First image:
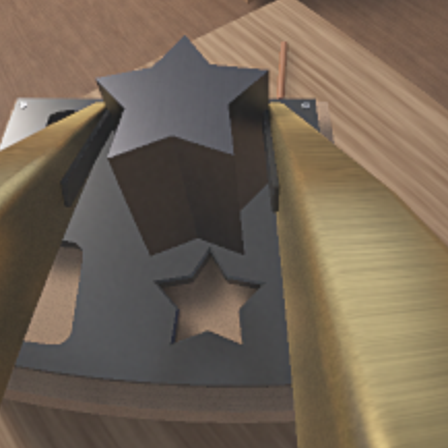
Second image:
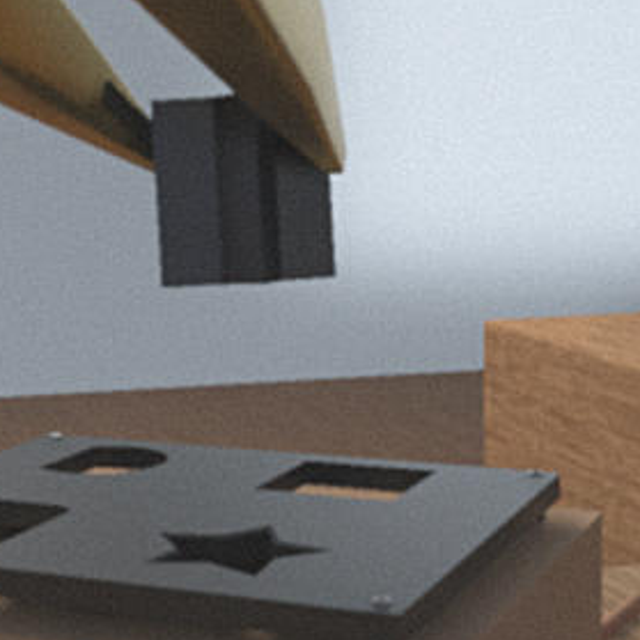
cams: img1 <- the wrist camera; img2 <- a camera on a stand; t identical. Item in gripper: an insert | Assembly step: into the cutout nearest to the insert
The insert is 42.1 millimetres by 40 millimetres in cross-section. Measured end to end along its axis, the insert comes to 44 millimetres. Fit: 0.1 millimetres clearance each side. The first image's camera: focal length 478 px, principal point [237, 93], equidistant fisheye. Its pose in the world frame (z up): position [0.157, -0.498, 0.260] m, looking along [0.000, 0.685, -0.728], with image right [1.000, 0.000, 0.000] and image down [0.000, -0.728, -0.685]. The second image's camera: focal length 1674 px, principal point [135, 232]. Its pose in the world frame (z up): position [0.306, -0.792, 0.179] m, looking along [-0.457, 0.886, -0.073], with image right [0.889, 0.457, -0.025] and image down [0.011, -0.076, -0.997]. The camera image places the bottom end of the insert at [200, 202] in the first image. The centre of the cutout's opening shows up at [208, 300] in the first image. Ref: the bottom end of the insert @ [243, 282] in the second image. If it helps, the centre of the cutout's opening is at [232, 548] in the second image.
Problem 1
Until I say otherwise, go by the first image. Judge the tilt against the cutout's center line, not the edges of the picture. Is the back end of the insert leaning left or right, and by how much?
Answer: Left, 3°

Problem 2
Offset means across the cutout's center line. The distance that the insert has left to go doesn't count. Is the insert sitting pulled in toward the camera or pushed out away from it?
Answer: Pushed out away from the camera, 9.0 mm.

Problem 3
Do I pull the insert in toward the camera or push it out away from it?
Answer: Pull it in toward the camera, 9.0 mm.

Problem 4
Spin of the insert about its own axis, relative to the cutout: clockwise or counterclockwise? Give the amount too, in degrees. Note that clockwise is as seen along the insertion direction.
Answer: 0°

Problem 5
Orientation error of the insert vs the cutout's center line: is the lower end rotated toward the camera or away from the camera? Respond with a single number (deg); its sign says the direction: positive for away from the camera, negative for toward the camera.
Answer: -3
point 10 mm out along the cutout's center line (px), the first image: [207, 291]
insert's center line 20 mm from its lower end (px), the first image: [190, 160]
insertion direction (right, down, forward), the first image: [0.00, 0.69, 0.73]
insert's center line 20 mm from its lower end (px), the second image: [238, 198]
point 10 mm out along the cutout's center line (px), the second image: [231, 507]
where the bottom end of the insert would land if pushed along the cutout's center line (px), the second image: [248, 539]
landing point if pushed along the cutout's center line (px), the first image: [210, 278]

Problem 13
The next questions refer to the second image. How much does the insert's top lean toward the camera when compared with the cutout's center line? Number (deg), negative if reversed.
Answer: -4

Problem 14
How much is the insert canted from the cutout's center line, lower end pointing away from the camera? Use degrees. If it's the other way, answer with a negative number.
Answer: -4
